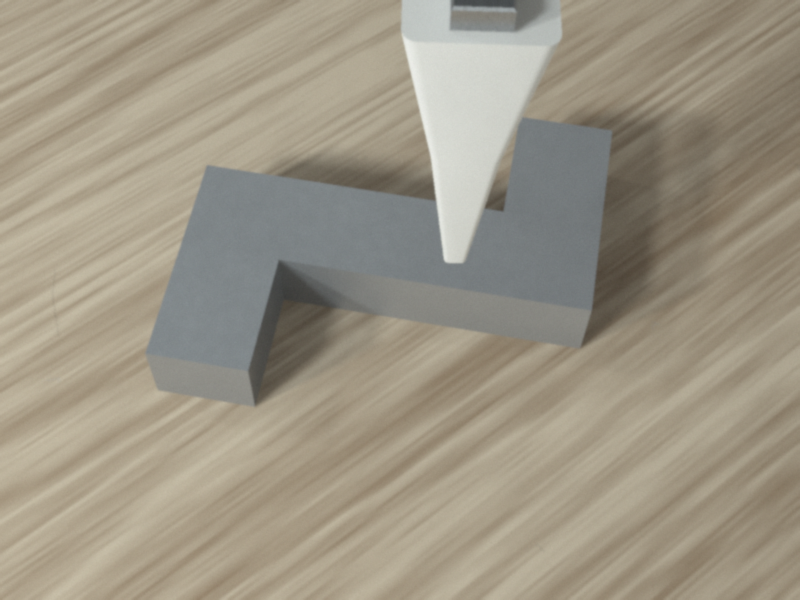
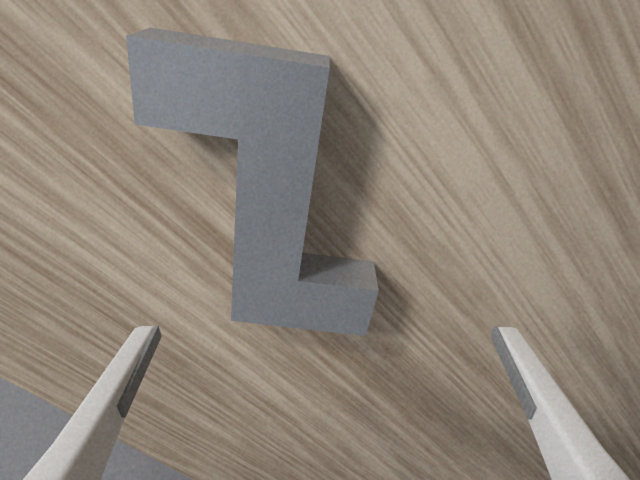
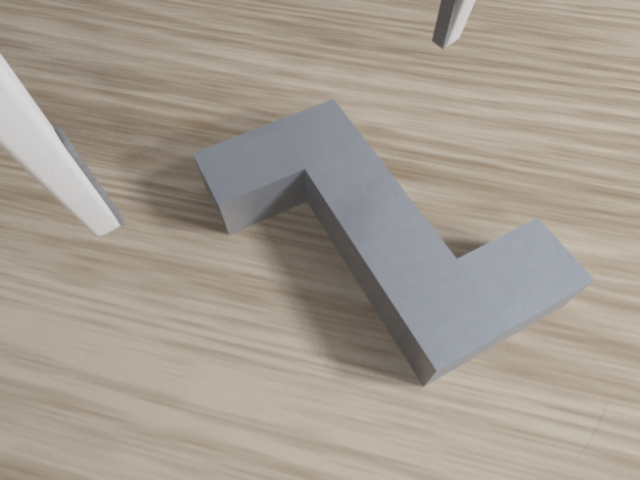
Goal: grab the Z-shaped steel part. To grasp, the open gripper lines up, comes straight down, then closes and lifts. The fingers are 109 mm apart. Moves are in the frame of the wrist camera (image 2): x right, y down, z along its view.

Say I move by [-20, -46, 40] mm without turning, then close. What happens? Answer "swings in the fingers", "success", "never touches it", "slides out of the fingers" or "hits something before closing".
success

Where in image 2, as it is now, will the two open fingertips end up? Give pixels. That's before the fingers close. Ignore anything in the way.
[148, 203] and [404, 202]
